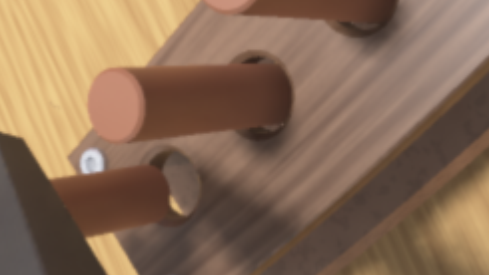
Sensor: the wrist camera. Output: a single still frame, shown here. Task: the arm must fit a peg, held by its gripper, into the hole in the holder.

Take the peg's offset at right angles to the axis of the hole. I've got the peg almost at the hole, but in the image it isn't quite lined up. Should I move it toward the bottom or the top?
top
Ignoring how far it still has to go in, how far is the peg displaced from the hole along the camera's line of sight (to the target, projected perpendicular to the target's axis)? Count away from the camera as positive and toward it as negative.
-0.6 mm
